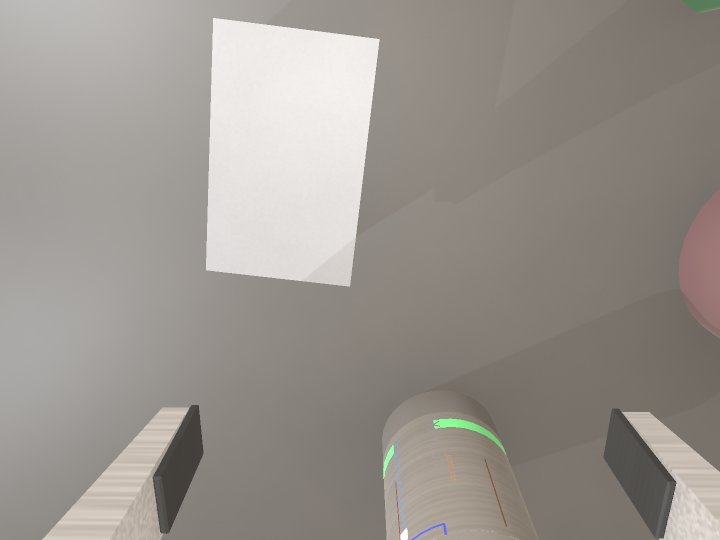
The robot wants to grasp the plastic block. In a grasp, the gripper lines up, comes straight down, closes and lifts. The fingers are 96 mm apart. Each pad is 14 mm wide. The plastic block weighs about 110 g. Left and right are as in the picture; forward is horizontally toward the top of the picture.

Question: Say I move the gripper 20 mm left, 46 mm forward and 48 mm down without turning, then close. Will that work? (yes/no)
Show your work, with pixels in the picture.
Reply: Open fingertips: [164, 196] and [491, 198]
Their height above the table: 30 mm
Way in: clear.
The fingers overlap it by 19 mm from their tips.
Width at the pads: 39 mm
Once gripped, the pads press on it head-on.
Weight: about 110 g
Center of mass: [297, 151], 13 mm horizontally from the middle of where it's gripped
The pads can hold that.
Answer: yes

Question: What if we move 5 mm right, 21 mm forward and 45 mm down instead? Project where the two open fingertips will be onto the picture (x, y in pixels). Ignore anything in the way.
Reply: [252, 281] and [569, 284]

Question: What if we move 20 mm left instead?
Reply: [117, 428] and [522, 432]
